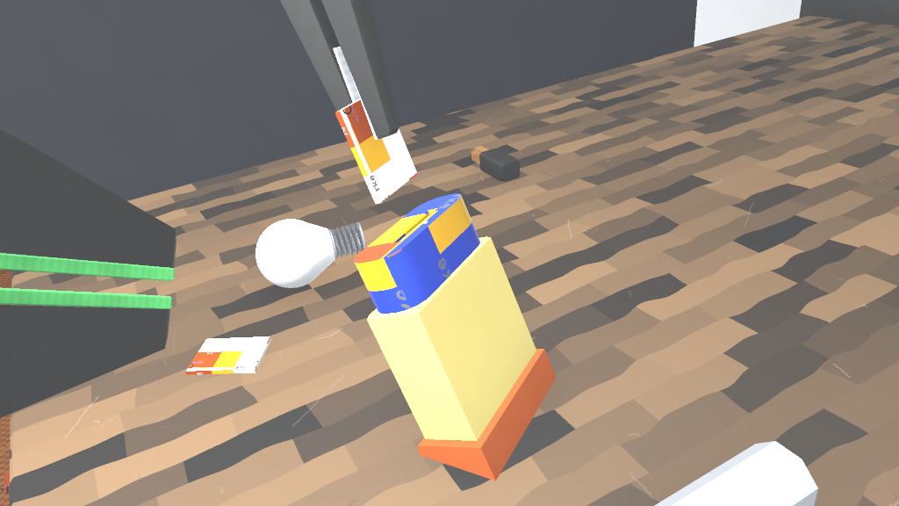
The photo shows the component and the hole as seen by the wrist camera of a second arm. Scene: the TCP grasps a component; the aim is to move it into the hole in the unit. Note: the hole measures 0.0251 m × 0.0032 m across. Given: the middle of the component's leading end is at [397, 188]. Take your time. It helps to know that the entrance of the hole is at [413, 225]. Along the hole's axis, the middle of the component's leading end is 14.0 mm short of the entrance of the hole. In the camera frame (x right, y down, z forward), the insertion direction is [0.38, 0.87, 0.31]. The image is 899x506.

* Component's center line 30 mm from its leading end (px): [361, 105]

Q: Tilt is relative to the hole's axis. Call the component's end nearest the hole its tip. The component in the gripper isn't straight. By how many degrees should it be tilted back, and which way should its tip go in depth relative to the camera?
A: 2.2°, tip toward the camera

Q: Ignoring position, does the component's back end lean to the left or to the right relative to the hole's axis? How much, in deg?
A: Right, 0.6°
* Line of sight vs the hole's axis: 75.5°

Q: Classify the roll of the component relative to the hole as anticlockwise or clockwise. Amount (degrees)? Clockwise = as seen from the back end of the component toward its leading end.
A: Clockwise, 0.5°
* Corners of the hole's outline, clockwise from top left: [390, 242], [428, 210], [435, 209], [398, 241]
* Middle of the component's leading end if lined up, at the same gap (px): [397, 188]
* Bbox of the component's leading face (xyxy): [375, 174, 417, 204]
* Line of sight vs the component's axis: 76.7°
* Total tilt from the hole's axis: 2.3°
